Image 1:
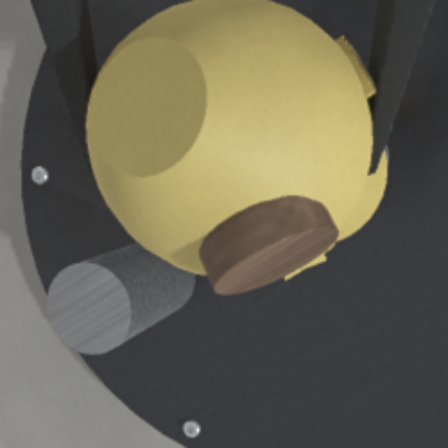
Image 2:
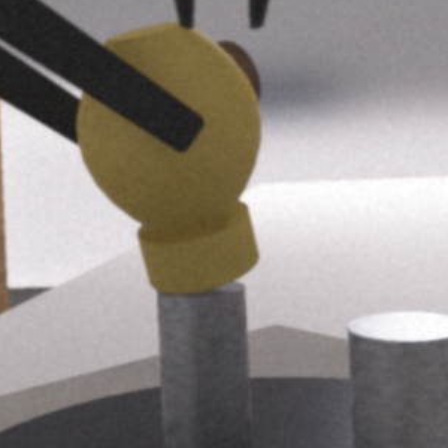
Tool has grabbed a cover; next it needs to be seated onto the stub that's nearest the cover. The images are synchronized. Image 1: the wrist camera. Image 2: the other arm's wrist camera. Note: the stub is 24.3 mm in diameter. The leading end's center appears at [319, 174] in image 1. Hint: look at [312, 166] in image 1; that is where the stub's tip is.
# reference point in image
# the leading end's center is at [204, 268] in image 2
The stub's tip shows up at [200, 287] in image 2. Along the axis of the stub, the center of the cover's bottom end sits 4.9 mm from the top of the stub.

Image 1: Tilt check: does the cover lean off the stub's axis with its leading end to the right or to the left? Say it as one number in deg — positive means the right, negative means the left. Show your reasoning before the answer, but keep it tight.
Leading end at [319, 174]
50 mm back along its center line: [205, 130]
If it were straight, that would be at [259, 192]
The difference has a component of 57.6 px to the left
At about 5.78 px/mm, that's 57.6 / 5.78 = 10.0 mm
Its rear end leans asin(10.0 / 50) = 12° that way, so its leading end points to the right
Answer: 12
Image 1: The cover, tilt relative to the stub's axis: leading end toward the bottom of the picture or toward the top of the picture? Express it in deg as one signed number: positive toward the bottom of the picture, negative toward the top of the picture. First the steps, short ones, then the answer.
Leading end at [319, 174]
50 mm back along its center line: [205, 130]
If it were straight, that would be at [259, 192]
The difference has a component of 61.1 px toward the top of the picture
At about 6.09 px/mm, that's 61.1 / 6.09 = 10.0 mm
Its rear end leans asin(10.0 / 50) = 12° that way, so its leading end points toward the bottom of the picture
Answer: 12
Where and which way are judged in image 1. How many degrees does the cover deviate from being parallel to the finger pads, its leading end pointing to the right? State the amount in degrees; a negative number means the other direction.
28
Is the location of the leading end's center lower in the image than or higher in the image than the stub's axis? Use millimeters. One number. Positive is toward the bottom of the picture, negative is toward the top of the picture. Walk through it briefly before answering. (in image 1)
Leading end at [319, 174], stub at [312, 166]
Gap along the axis ≈ 4.9 mm
Pushed straight on, it lands at [323, 173]
Its miss has a component of 6.7 px toward the bottom of the picture
Scale that way ≈ 4.38 px/mm
Offset = 6.7 / 4.38 = 1.5 mm
Answer: 1.5
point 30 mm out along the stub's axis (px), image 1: [280, 173]
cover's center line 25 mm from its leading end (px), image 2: [183, 183]
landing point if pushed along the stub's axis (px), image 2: [205, 285]
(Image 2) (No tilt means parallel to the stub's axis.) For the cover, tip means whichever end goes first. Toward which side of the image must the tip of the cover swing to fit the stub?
Left
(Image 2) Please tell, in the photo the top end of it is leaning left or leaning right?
left
